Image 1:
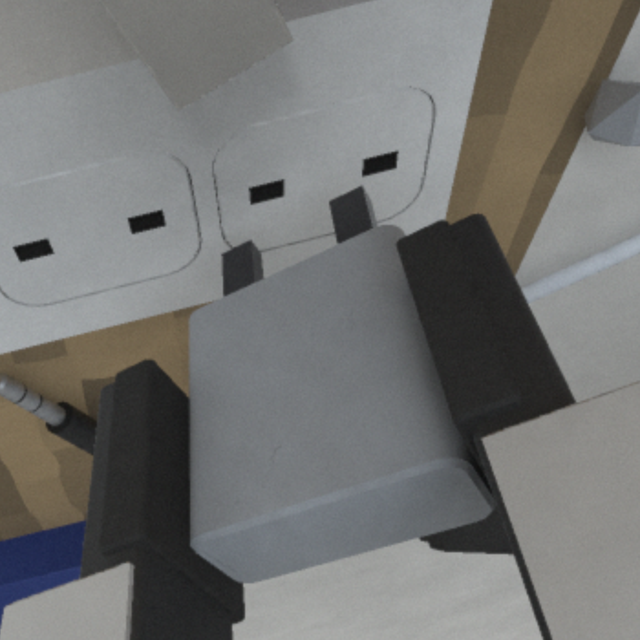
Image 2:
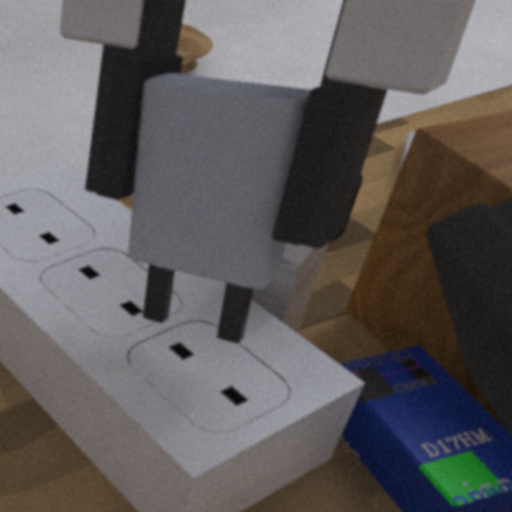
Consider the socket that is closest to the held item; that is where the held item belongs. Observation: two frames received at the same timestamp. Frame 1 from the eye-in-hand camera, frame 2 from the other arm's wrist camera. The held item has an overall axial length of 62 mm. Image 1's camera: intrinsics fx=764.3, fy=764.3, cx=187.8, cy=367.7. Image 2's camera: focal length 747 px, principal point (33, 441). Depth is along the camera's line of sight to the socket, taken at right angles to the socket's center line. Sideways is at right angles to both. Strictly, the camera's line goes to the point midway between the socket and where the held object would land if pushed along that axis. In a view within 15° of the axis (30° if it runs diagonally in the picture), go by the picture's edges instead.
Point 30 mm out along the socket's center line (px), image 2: (228, 284)
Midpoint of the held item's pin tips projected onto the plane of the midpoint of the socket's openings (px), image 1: (279, 189)
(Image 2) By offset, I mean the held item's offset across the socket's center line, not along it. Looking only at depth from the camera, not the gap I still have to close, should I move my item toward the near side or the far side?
Toward the near side.
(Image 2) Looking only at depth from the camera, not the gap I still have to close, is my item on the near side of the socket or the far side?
It's on the far side.
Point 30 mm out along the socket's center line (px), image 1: (377, 299)
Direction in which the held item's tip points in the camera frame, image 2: [-0.02, 0.82, 0.57]
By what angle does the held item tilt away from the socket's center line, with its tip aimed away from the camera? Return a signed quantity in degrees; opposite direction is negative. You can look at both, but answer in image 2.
-13
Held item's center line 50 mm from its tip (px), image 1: (326, 455)
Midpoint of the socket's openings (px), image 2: (206, 372)
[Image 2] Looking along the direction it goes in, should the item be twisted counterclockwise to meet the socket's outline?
No.
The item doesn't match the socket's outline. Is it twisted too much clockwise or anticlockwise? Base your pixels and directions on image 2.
anticlockwise
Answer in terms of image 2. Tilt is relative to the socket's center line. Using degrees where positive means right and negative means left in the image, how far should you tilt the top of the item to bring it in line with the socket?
3°
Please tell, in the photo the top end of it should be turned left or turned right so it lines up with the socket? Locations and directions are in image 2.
right
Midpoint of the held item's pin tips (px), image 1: (293, 226)
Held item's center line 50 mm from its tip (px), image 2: (221, 139)
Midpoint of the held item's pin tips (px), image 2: (191, 329)
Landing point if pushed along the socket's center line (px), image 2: (186, 355)
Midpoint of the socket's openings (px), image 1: (323, 178)
